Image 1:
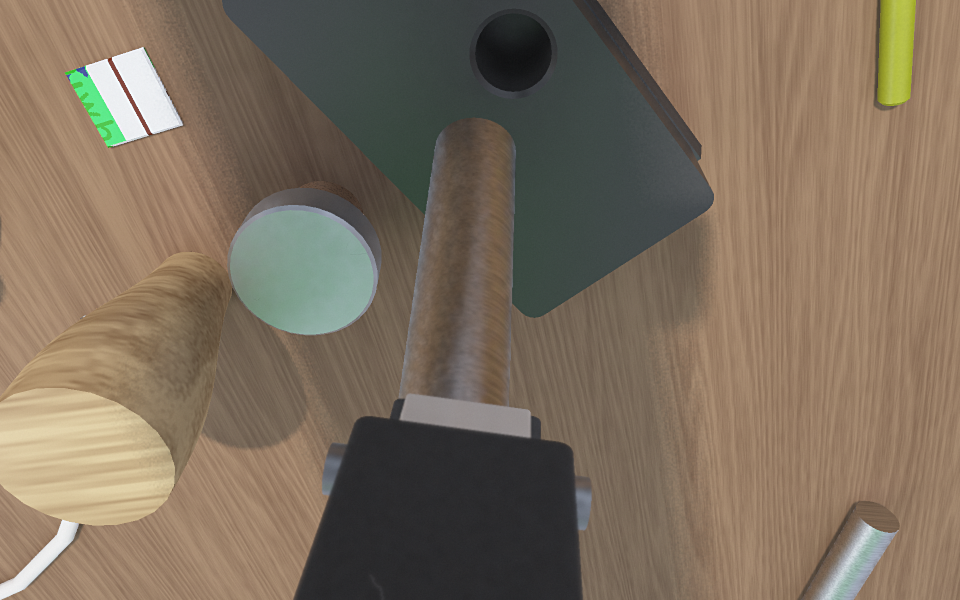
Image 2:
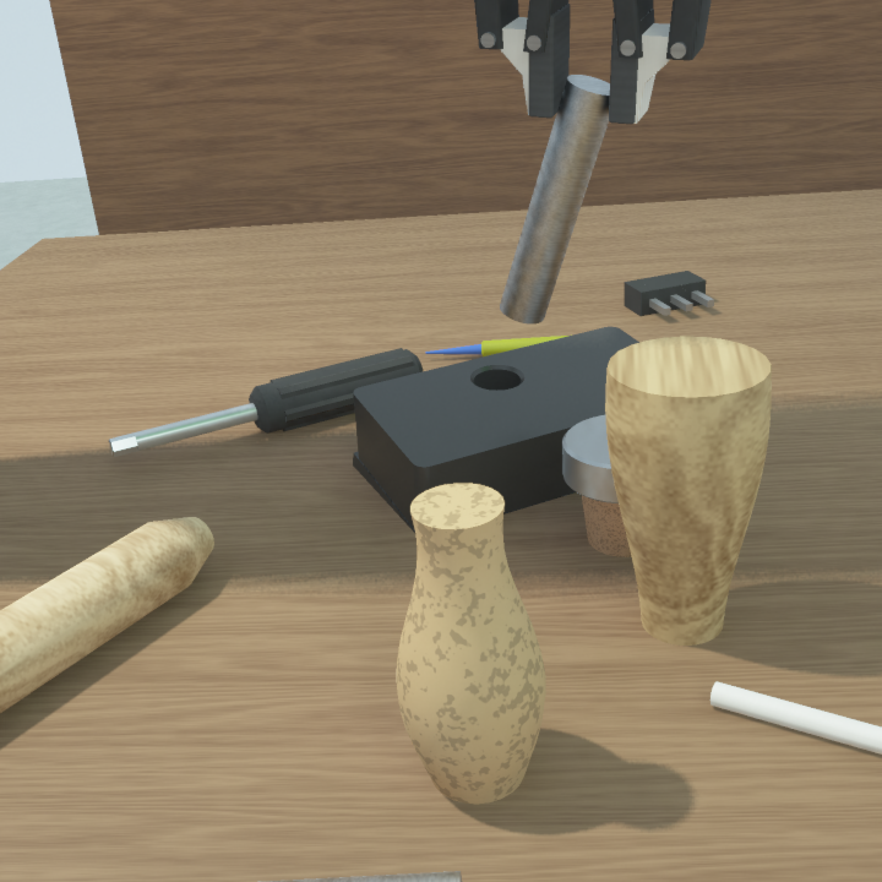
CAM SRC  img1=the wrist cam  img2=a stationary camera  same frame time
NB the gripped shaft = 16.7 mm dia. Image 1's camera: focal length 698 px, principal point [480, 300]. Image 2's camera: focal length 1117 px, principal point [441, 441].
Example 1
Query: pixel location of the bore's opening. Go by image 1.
[513, 55]
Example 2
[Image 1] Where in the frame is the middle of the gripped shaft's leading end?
[475, 151]
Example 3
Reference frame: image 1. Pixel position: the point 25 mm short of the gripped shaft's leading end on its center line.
[468, 237]
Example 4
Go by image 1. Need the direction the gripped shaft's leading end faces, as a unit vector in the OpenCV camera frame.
[0.05, -0.77, 0.64]
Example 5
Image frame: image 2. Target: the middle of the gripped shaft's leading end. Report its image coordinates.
[522, 311]
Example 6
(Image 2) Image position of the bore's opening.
[497, 377]
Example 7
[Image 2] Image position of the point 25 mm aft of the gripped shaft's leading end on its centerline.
[541, 249]
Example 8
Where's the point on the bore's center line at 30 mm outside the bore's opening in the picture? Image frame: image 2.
[497, 305]
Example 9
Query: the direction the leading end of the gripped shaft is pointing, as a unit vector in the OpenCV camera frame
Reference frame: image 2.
[-0.23, 0.79, 0.57]
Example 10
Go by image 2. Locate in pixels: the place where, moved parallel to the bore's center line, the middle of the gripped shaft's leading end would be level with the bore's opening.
[521, 389]
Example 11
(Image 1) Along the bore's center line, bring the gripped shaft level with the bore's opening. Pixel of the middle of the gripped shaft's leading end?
[482, 100]
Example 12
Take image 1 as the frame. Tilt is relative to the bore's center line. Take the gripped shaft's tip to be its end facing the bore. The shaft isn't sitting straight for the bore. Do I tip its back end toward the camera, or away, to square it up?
Toward
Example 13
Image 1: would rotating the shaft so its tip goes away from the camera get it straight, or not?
yes
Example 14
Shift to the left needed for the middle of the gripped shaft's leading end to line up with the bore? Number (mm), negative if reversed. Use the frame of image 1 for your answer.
-6.3
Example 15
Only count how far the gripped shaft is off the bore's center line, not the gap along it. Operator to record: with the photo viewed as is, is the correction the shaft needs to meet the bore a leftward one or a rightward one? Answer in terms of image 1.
Rightward
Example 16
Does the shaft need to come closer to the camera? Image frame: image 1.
Yes.
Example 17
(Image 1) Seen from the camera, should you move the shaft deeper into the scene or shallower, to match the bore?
Shallower
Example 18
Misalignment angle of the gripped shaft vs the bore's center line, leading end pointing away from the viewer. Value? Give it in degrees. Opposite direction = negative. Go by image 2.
4
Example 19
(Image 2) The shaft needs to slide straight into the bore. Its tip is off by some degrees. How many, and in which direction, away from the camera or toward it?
4 degrees, away from the camera.
